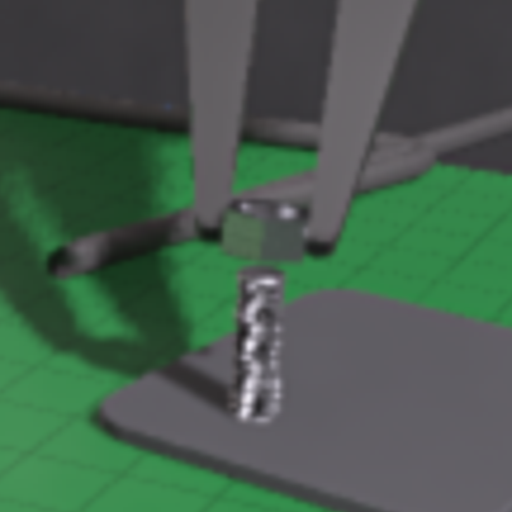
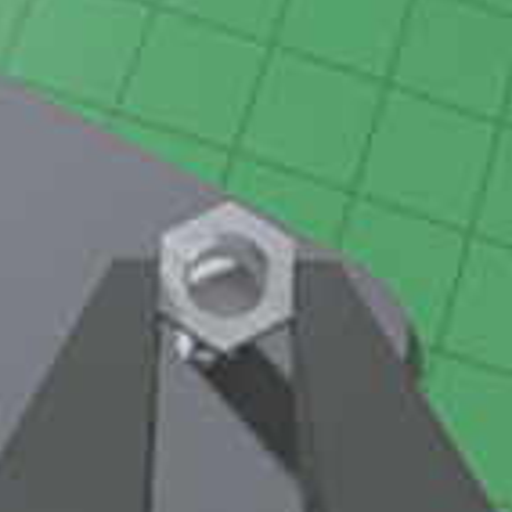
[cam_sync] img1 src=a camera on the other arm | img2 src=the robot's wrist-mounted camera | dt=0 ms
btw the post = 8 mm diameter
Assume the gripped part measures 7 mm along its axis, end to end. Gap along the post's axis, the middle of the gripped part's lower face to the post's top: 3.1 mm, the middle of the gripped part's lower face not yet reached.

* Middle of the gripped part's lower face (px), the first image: (263, 253)
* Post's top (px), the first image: (261, 272)
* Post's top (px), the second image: (222, 292)
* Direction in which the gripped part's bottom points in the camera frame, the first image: [-0.10, 0.89, 0.44]
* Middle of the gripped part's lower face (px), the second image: (225, 286)
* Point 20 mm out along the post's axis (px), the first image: (270, 146)
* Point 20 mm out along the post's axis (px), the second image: (239, 243)
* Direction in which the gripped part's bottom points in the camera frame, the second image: [-0.01, 0.17, 0.99]
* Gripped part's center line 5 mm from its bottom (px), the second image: (226, 278)
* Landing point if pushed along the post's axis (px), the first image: (261, 272)

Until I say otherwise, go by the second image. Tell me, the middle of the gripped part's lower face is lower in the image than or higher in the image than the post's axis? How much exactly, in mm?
0.0 mm

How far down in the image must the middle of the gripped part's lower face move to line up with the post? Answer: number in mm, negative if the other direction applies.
0.0
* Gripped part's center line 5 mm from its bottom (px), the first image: (267, 221)
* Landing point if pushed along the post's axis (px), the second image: (222, 293)
